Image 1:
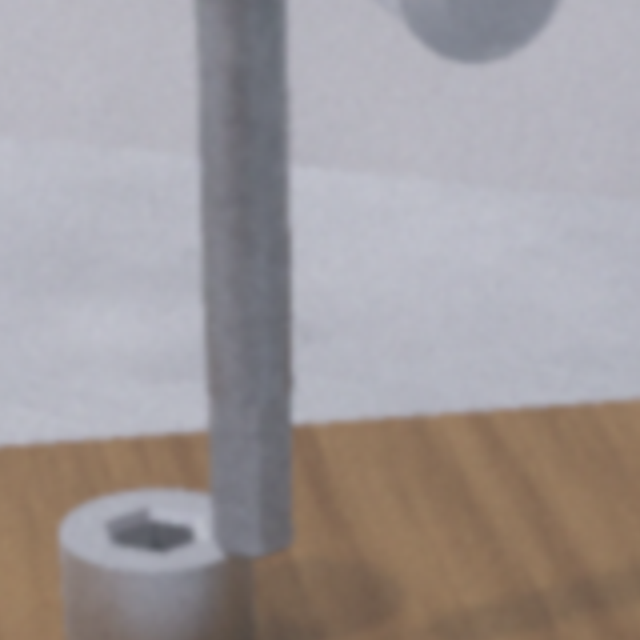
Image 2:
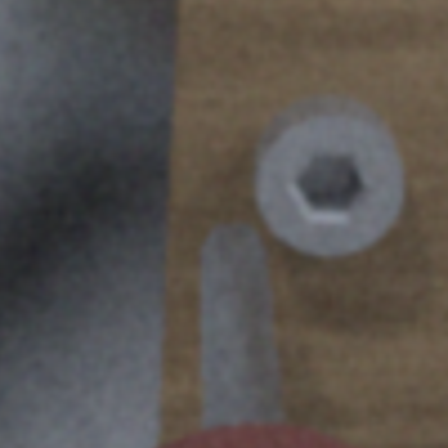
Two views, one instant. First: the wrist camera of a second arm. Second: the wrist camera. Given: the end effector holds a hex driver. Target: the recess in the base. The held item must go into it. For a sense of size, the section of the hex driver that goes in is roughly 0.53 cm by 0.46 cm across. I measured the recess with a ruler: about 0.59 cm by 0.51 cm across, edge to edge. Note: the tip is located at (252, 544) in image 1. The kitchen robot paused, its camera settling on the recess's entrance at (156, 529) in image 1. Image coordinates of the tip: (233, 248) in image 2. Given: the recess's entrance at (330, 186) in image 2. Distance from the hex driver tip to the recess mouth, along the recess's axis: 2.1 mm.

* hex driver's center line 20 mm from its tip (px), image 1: (245, 226)
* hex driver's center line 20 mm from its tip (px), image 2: (238, 334)
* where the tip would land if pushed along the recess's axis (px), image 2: (233, 240)
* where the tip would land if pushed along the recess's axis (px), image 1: (253, 576)
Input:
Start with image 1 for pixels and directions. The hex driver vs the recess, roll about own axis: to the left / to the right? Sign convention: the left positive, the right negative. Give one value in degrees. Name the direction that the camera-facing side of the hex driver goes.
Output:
-4
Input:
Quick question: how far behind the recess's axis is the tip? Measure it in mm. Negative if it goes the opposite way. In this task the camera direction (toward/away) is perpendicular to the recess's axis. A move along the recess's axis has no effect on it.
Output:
-7.3
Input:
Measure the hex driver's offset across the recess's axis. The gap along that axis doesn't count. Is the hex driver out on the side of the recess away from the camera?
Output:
No
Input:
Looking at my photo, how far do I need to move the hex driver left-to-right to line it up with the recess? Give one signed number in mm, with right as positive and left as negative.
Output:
-6.0 mm
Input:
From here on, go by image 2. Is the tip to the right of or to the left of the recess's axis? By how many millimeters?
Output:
8.6 mm left
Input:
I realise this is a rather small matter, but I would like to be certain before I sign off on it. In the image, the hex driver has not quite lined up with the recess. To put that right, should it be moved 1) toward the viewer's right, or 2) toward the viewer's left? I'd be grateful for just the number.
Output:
1
